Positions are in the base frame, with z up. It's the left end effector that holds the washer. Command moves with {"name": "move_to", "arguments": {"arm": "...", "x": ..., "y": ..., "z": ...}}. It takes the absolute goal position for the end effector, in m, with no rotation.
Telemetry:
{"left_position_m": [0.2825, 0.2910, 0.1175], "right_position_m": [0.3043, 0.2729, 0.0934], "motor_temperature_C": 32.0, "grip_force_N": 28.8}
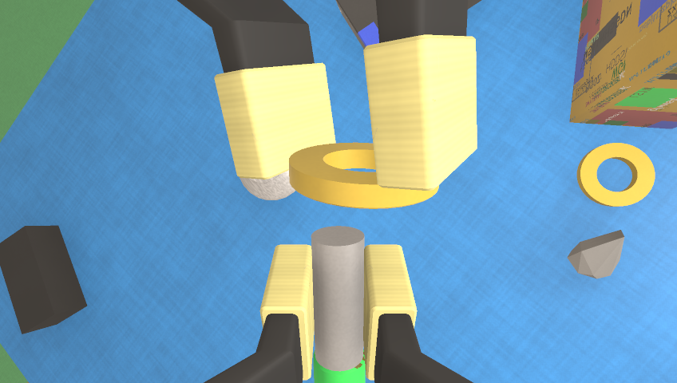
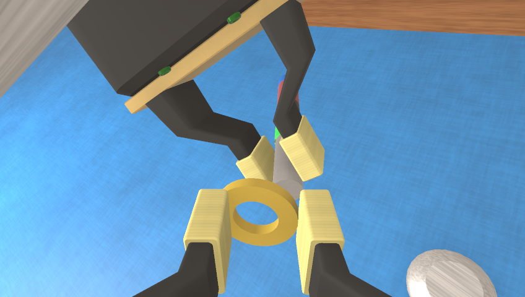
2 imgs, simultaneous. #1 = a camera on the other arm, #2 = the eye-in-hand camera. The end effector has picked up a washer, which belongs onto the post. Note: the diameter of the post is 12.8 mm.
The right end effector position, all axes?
[0.3043, 0.2729, 0.0934]
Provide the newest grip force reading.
28.8 N
